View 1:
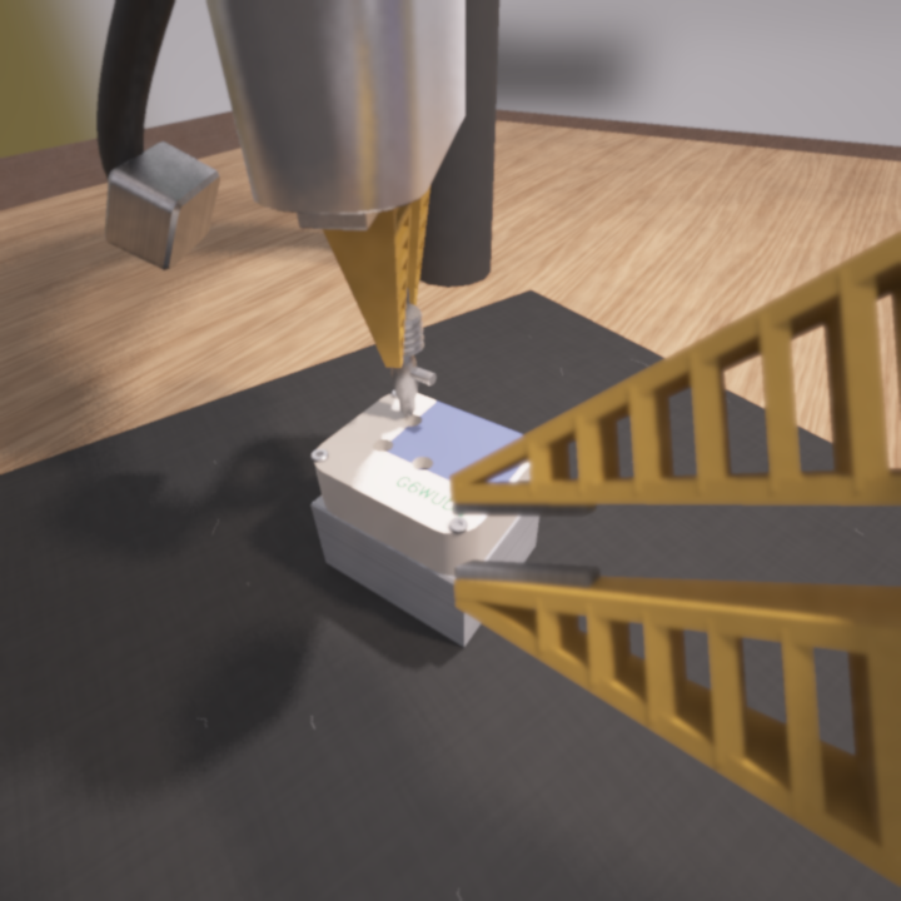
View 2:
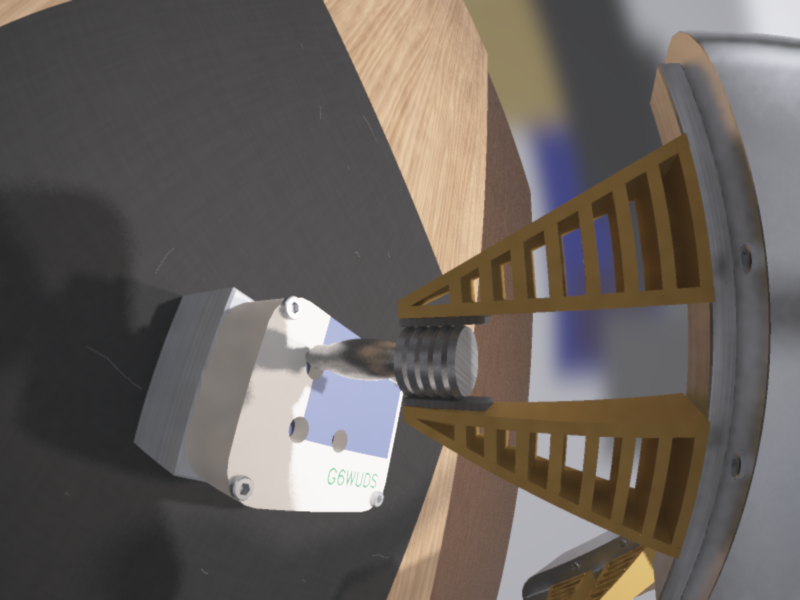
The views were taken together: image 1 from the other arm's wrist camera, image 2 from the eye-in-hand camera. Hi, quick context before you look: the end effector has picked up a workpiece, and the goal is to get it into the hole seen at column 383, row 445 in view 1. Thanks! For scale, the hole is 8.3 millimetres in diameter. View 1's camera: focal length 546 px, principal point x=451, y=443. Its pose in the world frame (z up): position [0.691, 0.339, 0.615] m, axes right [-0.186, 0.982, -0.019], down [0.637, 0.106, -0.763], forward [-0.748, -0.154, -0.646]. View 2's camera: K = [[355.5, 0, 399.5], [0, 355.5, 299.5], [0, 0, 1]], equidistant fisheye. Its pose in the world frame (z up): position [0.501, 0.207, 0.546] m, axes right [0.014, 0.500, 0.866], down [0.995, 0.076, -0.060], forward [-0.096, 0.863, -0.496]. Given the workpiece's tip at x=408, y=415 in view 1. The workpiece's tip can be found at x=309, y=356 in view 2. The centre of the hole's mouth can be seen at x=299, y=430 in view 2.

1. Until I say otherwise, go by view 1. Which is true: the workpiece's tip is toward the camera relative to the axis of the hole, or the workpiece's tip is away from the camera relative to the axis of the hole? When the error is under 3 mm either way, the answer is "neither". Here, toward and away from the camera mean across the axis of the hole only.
away
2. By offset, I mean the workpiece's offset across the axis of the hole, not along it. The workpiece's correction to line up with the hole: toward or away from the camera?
Toward
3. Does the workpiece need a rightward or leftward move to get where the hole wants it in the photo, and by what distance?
Leftward, 11.9 mm
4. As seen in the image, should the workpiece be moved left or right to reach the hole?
Left
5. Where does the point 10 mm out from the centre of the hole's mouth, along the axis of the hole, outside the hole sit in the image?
x=380, y=426
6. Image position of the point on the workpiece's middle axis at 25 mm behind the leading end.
x=404, y=366
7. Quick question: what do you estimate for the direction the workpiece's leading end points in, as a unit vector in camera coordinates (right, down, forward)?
[0.02, 0.76, 0.65]
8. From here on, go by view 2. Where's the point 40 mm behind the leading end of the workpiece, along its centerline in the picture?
x=432, y=361
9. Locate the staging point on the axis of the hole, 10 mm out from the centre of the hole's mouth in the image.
x=324, y=436
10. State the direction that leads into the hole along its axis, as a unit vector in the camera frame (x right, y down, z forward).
[-0.87, 0.06, 0.50]
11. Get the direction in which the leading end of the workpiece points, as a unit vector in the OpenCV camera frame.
[-0.87, 0.06, 0.50]
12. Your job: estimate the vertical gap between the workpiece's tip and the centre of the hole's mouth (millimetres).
0.1 mm
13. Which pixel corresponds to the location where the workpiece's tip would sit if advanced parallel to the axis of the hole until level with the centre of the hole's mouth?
x=308, y=356
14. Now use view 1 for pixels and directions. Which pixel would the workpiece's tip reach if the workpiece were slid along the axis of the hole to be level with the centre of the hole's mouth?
x=408, y=415
